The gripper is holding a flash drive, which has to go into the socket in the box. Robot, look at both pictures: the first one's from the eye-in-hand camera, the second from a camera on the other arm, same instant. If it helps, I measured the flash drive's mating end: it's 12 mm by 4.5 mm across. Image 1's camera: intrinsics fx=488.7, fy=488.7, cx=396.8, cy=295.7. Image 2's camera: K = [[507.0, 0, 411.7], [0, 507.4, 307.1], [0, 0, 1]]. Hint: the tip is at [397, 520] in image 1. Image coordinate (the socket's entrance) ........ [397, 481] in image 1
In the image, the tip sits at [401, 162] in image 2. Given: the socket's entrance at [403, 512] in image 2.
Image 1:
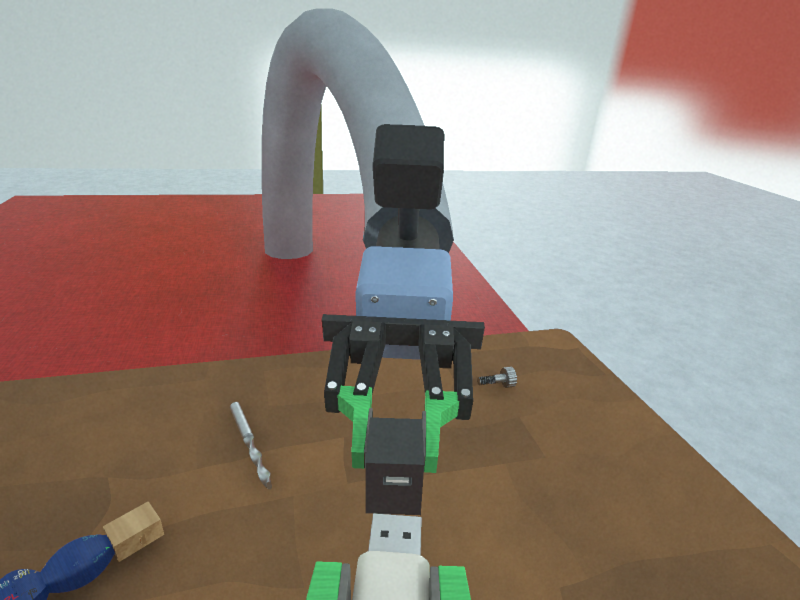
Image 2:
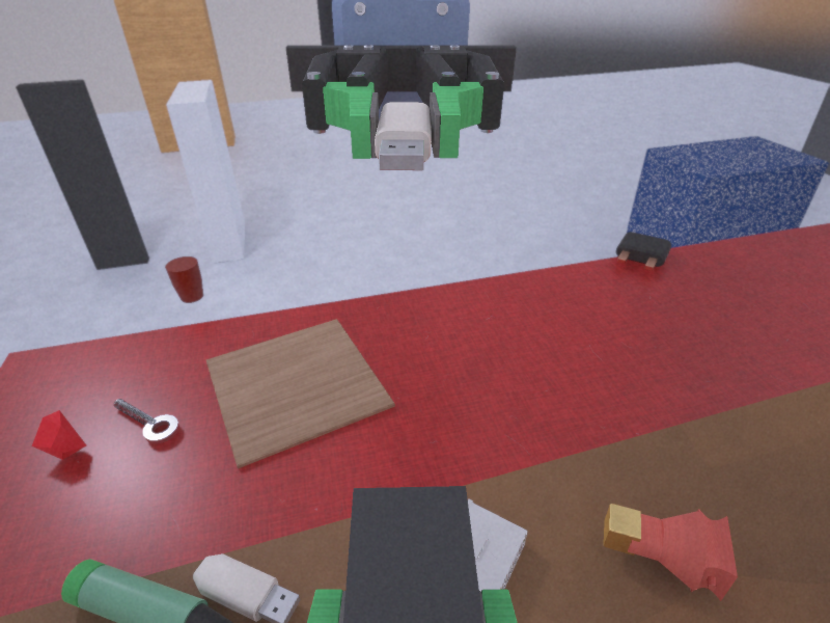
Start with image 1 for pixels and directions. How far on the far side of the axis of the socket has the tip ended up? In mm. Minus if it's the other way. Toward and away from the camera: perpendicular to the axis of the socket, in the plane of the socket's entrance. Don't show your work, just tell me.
-56.9
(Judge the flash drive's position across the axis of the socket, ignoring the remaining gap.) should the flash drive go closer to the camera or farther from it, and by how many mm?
farther from the camera, 56.9 mm
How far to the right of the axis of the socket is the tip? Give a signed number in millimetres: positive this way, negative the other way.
0.1
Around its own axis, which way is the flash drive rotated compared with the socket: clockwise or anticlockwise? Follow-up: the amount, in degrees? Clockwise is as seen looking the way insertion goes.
0.0°
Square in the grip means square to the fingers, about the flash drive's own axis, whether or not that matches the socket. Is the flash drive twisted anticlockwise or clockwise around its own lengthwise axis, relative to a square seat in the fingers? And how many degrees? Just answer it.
0.0°
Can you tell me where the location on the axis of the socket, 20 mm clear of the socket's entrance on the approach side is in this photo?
[396, 521]
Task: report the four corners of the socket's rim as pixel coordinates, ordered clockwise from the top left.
[383, 476], [412, 477], [411, 485], [382, 484]
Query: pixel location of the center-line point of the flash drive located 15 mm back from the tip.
[392, 578]
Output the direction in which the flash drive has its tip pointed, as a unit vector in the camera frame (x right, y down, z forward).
[0.06, -0.44, 0.90]
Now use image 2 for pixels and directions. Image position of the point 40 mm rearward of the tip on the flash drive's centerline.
[405, 118]
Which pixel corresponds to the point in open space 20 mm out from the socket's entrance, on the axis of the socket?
[402, 441]
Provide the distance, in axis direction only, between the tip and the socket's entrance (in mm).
66.3 mm
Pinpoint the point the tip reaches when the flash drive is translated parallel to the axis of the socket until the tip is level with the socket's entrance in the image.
[405, 313]
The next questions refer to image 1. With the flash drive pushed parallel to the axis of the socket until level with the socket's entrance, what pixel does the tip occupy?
[400, 368]
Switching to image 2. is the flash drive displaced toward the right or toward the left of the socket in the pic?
toward the right
